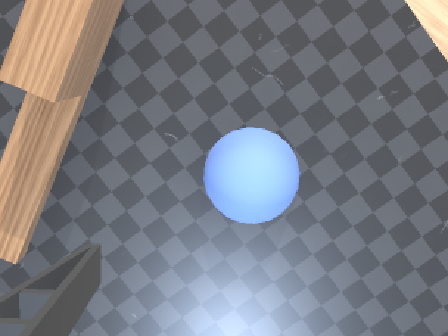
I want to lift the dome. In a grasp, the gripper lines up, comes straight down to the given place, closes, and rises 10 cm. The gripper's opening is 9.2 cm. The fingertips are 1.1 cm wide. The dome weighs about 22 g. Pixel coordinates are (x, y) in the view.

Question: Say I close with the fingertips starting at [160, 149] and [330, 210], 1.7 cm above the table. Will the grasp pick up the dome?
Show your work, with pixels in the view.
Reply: Way in: clear.
The fingers overlap it by 0.9 cm from their tips.
They meet a corner or a slope.
That's too steep for friction to hold.
Answer: No
